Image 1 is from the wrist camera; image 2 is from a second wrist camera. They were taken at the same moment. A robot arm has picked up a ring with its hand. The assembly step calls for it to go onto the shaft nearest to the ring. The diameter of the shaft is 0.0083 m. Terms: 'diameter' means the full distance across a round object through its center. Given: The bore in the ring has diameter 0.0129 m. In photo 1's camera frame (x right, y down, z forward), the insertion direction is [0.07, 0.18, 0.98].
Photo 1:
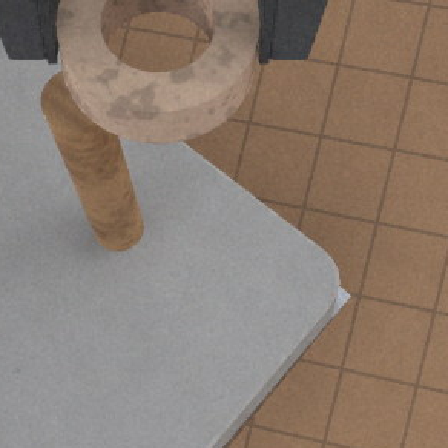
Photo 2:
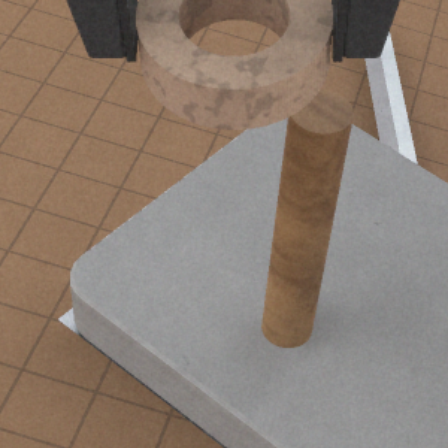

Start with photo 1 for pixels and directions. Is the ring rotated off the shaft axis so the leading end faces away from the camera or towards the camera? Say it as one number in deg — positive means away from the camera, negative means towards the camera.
-5

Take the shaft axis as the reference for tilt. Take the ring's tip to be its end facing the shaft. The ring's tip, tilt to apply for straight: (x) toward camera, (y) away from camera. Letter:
y

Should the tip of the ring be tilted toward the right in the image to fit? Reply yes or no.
yes

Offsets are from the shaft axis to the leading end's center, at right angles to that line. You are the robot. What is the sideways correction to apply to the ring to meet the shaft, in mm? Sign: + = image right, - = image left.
-11.3 mm

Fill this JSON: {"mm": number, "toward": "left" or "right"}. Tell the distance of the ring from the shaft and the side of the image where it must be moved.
{"mm": 11.3, "toward": "left"}

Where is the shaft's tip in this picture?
[73, 99]

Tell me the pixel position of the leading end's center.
[159, 59]

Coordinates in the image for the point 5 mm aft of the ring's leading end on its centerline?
[158, 32]

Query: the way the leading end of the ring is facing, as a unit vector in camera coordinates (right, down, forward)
[0.00, 0.29, 0.96]

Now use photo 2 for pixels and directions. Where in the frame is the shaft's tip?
[321, 110]

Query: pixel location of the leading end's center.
[235, 58]

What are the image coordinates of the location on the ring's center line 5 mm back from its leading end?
[234, 26]

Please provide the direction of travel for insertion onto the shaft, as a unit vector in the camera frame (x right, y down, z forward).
[-0.07, 0.54, 0.84]

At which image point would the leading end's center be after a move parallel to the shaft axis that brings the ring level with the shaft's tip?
[231, 109]

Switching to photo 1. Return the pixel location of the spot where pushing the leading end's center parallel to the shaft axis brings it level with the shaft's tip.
[164, 90]

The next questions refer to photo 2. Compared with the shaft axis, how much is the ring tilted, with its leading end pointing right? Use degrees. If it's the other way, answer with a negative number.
4

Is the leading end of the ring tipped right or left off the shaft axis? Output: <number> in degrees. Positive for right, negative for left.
4
